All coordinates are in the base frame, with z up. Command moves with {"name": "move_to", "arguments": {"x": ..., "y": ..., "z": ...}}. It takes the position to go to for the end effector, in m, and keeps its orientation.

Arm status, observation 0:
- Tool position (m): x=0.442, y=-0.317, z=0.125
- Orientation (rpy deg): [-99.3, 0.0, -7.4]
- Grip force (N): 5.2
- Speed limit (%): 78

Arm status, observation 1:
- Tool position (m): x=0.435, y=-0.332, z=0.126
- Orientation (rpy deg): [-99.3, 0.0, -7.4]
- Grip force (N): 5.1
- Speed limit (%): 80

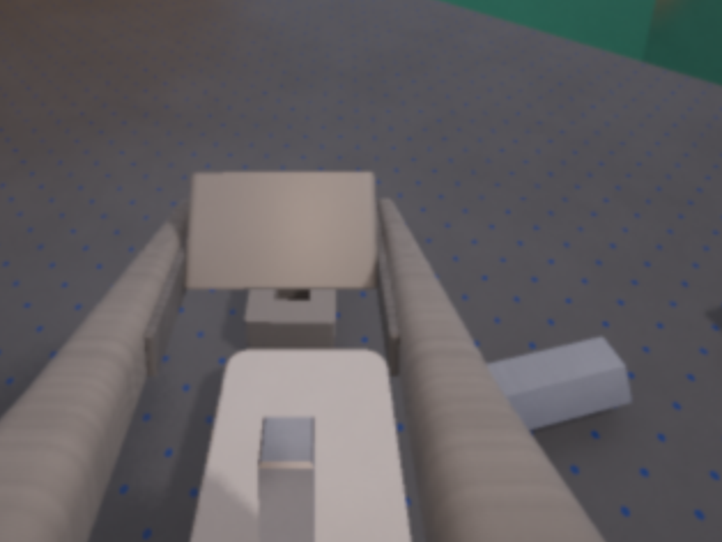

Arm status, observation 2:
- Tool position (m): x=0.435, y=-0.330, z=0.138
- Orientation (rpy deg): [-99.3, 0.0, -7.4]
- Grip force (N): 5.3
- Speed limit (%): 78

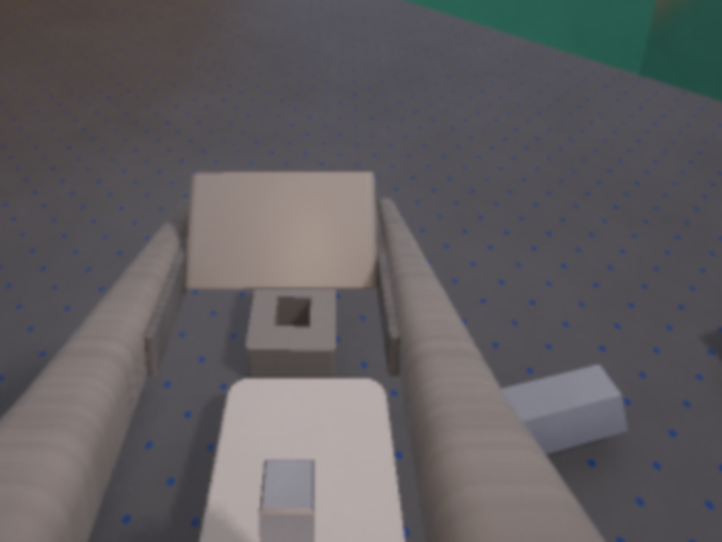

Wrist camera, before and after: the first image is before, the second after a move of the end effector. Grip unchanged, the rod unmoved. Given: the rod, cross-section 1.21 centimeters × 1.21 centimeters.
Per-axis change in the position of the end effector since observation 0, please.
x=-0.007, y=-0.013, z=0.013
